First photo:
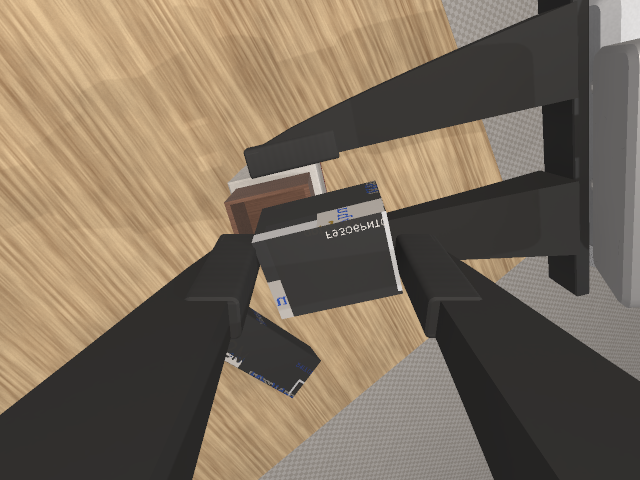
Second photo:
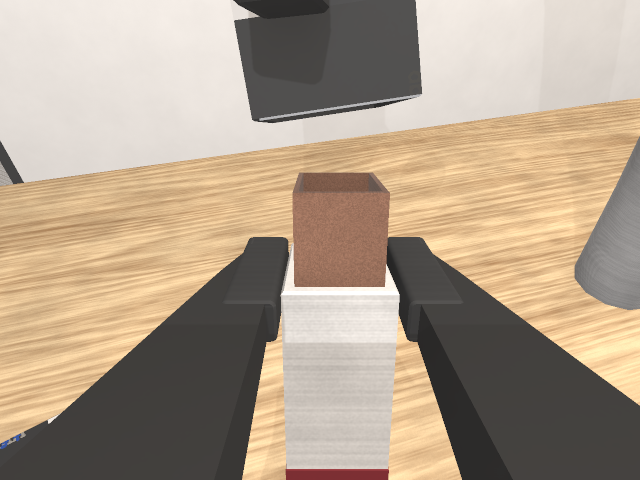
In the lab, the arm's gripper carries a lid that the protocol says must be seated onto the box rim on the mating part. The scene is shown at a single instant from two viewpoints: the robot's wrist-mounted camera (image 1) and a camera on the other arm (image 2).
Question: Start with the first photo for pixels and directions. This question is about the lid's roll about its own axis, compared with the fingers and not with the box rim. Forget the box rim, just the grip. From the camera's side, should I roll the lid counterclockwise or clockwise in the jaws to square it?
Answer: clockwise
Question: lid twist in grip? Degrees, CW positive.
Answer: -16°
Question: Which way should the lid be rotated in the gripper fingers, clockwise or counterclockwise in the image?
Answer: Clockwise
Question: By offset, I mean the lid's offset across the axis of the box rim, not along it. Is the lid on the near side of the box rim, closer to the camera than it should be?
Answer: Yes
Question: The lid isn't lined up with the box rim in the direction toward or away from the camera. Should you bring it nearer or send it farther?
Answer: Farther
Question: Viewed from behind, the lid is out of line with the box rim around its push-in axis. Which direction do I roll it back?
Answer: Clockwise
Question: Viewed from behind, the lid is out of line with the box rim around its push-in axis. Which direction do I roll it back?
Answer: Clockwise
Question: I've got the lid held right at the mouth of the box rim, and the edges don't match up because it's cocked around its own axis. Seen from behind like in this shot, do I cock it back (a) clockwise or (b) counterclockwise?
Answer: a
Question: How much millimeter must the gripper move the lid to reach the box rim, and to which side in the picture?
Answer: 17.5 mm to the left
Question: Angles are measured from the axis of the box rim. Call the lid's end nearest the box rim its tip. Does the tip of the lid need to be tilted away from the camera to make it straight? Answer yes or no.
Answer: yes
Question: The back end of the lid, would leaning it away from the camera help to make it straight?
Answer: No
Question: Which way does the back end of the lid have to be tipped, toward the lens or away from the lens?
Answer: Toward the lens
